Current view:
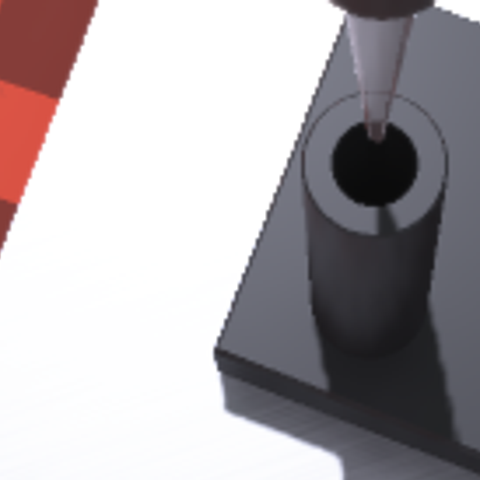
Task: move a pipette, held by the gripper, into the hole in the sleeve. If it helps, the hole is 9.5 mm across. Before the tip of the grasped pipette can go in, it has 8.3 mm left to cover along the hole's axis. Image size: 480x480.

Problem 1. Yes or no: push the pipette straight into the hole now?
Yes. It's lined up and straight, so guide it straight in.
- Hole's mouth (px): [374, 163]
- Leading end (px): [376, 133]
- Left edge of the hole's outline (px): [331, 161]
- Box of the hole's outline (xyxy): [331, 120, 418, 207]
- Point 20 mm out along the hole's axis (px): [378, 77]
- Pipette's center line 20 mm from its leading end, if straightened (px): [380, 38]
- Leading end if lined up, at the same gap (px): [376, 130]
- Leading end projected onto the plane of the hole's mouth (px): [374, 166]
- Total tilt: 0°
